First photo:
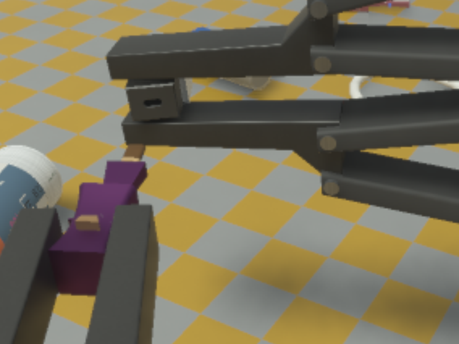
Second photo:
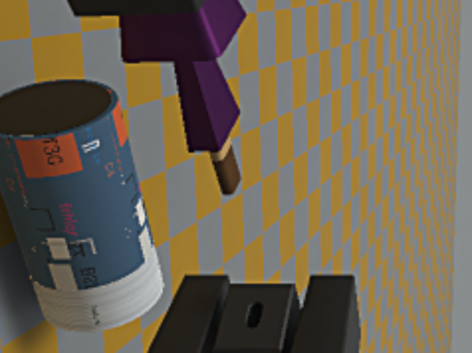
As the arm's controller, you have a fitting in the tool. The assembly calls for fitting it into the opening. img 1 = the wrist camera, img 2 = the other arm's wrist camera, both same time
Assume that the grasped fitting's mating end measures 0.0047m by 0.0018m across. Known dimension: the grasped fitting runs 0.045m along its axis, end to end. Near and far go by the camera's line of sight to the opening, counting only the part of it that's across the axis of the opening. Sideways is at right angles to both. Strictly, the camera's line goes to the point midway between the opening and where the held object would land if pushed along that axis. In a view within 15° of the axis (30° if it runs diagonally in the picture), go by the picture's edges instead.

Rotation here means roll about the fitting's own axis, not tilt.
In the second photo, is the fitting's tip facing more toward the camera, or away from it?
Away
